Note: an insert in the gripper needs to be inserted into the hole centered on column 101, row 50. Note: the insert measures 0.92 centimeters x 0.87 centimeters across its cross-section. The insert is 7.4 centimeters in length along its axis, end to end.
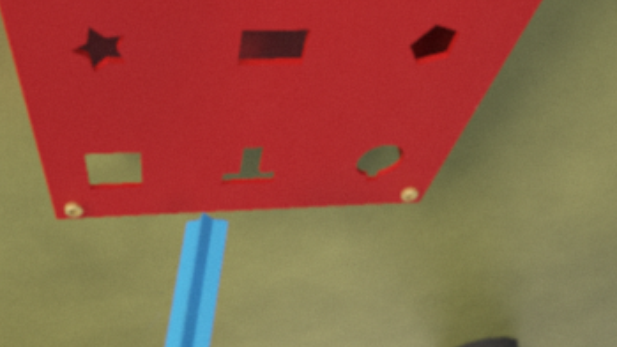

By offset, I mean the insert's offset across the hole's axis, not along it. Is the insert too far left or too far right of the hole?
right
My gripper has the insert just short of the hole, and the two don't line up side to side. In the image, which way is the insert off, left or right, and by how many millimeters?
Right, 18.6 mm
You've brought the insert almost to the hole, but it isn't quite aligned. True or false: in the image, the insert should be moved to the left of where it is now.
True
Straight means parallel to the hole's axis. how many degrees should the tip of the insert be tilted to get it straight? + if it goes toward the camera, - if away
+1.6°
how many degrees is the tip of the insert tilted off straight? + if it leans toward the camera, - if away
-1.6°
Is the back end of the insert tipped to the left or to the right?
left
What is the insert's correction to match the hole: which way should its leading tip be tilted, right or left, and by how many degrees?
Left, 14.3 degrees
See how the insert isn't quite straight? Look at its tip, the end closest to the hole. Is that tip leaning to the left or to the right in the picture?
Right
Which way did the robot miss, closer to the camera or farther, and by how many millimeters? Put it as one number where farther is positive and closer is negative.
+18.8 mm
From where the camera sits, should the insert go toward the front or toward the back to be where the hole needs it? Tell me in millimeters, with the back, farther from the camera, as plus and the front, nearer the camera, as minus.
-18.8 mm
